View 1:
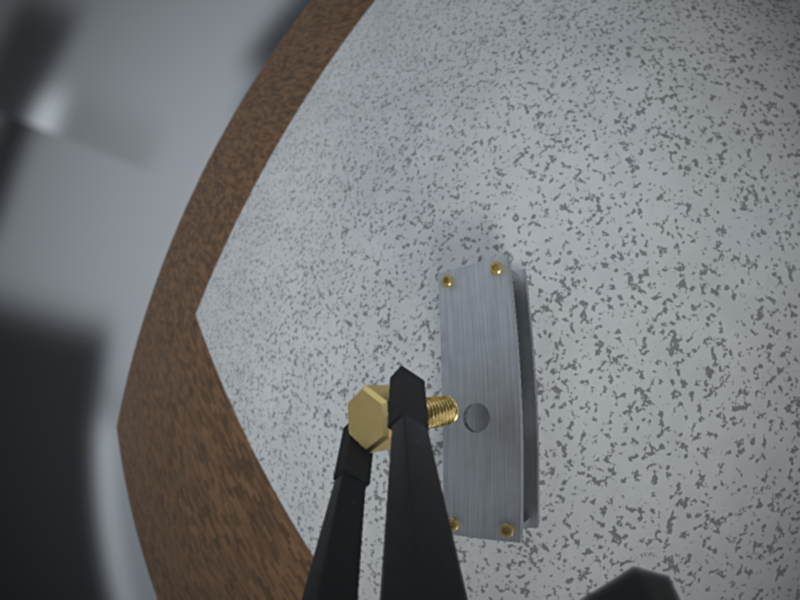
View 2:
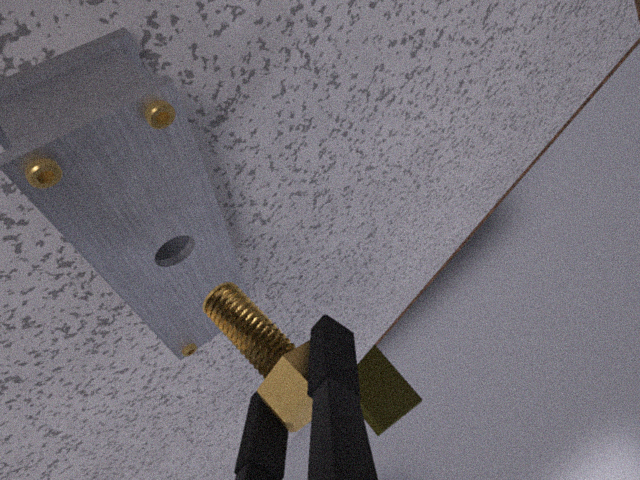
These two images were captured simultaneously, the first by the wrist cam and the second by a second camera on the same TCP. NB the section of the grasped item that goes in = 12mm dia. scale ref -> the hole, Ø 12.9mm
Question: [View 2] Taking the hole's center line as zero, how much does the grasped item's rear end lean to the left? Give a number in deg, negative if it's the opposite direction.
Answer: -6.2
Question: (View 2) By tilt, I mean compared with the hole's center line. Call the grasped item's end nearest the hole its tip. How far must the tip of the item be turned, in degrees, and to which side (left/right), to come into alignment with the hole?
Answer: 6.2 degrees, right
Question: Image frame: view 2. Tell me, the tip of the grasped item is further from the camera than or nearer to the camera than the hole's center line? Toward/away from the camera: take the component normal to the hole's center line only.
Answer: Further
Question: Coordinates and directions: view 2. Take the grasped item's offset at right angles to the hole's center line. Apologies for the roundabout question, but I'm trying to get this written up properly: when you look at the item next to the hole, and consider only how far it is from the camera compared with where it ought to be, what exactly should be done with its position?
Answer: Move it closer to the camera
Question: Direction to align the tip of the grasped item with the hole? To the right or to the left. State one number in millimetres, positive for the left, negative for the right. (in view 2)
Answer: 2.6
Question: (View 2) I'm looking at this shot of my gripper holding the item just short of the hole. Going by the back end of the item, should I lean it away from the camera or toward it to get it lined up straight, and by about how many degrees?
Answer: Away from the camera, 4.0°
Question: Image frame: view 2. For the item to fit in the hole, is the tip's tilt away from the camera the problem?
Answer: Yes
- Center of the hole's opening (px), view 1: [476, 417]
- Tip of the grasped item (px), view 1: [446, 410]
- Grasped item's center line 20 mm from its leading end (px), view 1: [412, 414]
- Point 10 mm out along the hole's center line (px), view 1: [464, 418]
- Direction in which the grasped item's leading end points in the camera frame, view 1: [0.70, 0.14, 0.70]
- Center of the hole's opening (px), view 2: [175, 251]
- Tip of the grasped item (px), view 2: [219, 297]
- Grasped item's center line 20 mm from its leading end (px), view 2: [263, 343]
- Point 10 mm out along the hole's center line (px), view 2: [191, 275]
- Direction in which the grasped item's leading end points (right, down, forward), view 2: [-0.69, -0.56, 0.46]
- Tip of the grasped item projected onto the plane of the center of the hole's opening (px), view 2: [186, 251]
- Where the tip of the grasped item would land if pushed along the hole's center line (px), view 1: [470, 410]
